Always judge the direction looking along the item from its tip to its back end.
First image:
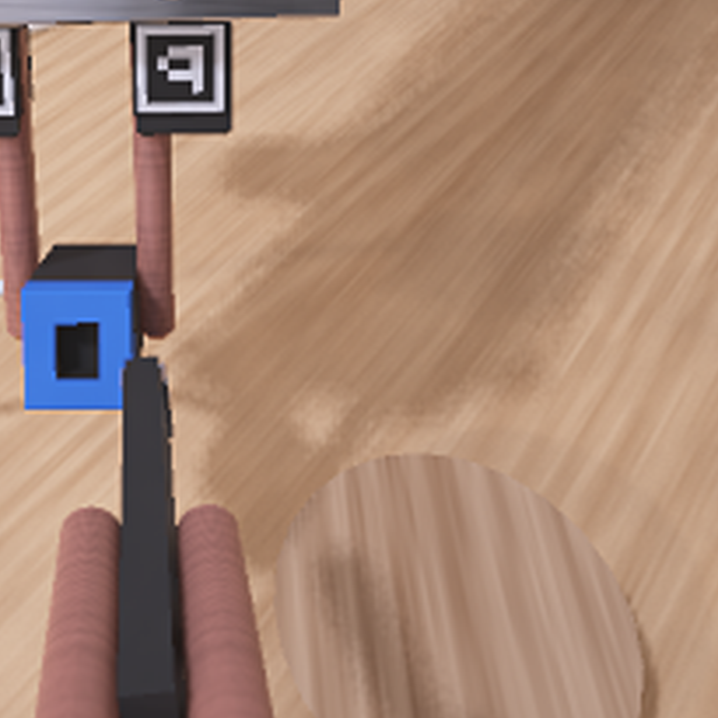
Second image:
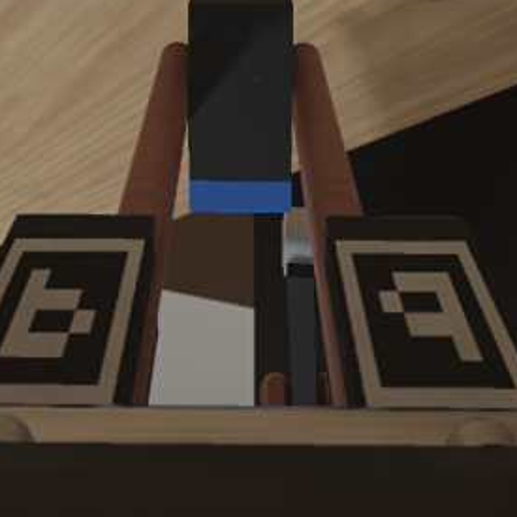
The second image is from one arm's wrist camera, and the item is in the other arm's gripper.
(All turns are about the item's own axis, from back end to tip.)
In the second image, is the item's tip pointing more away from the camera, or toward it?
toward

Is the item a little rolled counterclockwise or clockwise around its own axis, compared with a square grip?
clockwise
